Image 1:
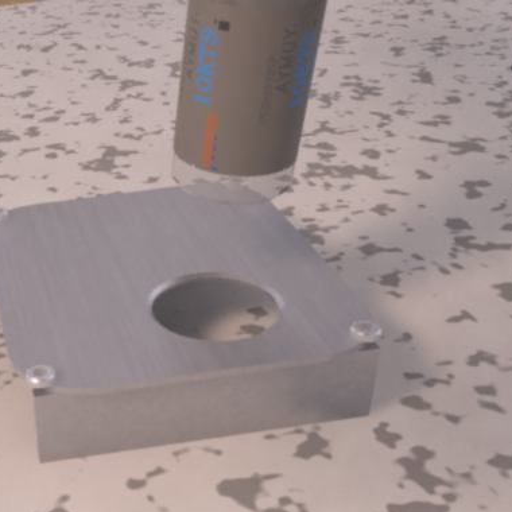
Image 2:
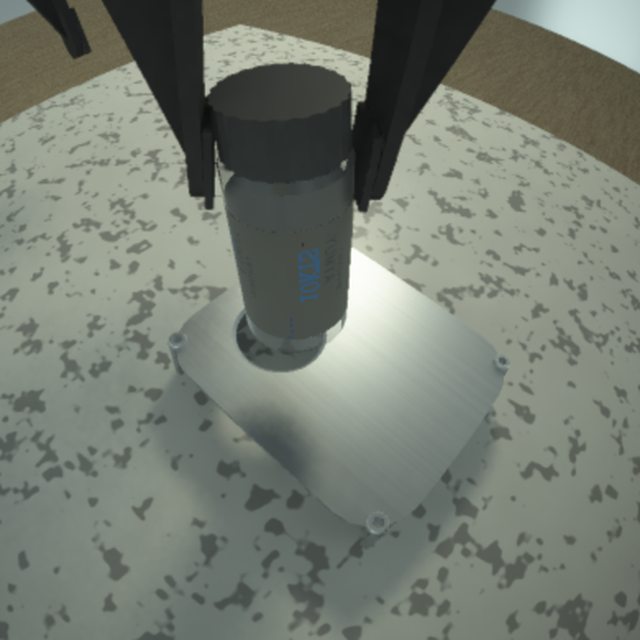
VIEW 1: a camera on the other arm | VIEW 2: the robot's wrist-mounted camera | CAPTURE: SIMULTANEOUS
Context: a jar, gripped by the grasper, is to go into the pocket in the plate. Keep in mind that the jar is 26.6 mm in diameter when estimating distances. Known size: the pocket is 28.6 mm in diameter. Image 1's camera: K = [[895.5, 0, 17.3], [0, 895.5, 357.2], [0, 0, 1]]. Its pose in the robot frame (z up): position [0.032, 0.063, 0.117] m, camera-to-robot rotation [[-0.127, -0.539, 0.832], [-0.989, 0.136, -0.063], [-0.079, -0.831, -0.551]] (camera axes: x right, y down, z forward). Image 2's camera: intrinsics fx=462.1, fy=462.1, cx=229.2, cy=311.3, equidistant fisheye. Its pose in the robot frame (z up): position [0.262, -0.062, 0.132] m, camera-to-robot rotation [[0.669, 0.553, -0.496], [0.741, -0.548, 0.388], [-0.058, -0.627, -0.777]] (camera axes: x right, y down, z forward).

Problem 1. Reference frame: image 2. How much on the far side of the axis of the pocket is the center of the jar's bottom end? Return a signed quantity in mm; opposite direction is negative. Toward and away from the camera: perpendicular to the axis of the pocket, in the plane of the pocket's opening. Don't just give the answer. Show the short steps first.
Image 2: lower end at (297, 315), pocket at (279, 332)
Image 1: lower end at (229, 182), pocket at (214, 304)
Let g be the gap along the axis, d the offset away from image 2's camera, and s the offset to the right in image 2
s ≈ 4.7 mm
In image 2 it looks 4.7 mm out along the axis: 0.59 g + 0.8 d - 0.02 s = 4.7
In image 1 it looks 27.4 mm out along the axis: 0.86 g - 0.44 d + 0.26 s = 27.4
Solving: g = 24.3 mm, d = -11.9 mm
=> -11.9

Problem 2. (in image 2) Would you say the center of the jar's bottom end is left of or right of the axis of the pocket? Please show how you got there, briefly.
Lower end at (297, 315), pocket at (279, 332)
Gap along the axis ≈ 24.3 mm
Pushed straight in, it lands at (292, 364)
Its miss has a component of 15.0 px right
Scale that way ≈ 3.16 px/mm
Offset = 15.0 / 3.16 = 4.7 mm
=> right

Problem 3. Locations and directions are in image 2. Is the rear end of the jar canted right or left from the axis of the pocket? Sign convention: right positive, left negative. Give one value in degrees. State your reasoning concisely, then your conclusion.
Lower end at (297, 315)
50 mm back along its center line: (285, 152)
If it were straight, that would be at (308, 151)
The difference has a component of 23.8 px left
At about 5.26 px/mm, that's 23.8 / 5.26 = 4.5 mm
Its rear end leans asin(4.5 / 50) = 5° that way, so its lower end points right
=> -5
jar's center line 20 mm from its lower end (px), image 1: (242, 95)
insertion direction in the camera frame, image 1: [0.08, 0.83, 0.55]
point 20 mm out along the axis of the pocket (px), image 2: (281, 291)
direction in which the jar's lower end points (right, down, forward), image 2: [0.15, 0.62, 0.77]
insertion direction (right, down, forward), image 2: [0.06, 0.63, 0.78]
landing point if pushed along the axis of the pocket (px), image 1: (224, 278)
